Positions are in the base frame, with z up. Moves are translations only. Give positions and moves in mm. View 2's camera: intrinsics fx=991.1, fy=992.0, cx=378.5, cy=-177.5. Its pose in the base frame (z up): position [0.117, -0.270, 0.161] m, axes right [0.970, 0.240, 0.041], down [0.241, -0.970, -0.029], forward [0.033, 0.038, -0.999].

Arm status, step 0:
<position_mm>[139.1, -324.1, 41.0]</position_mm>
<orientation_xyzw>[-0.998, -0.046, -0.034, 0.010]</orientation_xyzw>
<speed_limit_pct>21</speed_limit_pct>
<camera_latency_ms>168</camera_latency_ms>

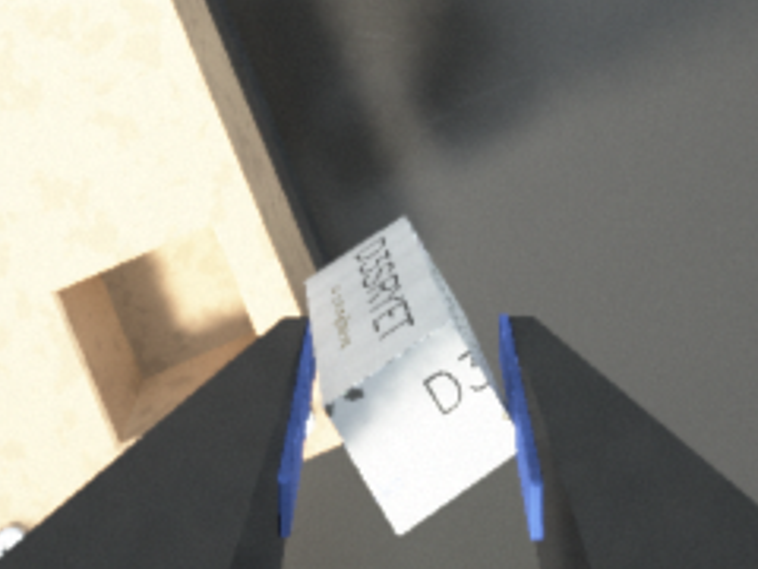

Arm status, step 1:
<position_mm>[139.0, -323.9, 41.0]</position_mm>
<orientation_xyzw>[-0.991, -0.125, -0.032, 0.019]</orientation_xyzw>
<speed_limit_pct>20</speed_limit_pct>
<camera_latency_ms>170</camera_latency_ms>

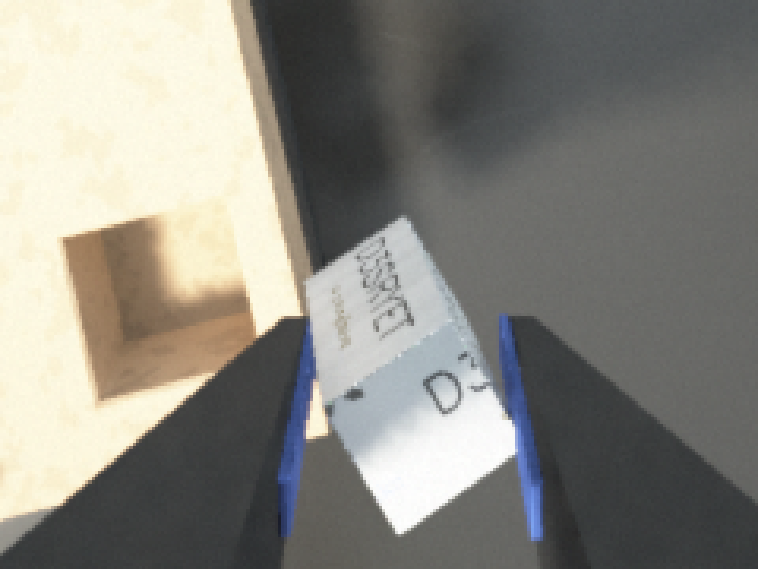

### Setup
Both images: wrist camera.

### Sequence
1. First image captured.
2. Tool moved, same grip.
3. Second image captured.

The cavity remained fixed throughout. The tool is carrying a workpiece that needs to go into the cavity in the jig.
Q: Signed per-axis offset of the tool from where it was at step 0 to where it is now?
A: [-0.1, 0.2, 0.0]
